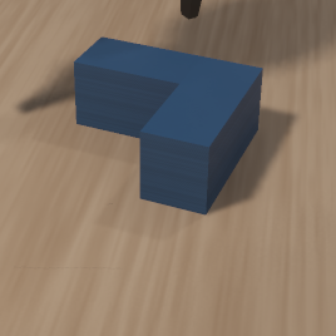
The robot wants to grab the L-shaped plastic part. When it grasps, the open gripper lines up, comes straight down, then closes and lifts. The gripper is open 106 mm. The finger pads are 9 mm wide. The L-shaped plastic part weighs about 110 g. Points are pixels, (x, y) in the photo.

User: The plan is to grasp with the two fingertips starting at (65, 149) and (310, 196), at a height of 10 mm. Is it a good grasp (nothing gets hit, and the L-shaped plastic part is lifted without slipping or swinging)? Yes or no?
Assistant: Yes
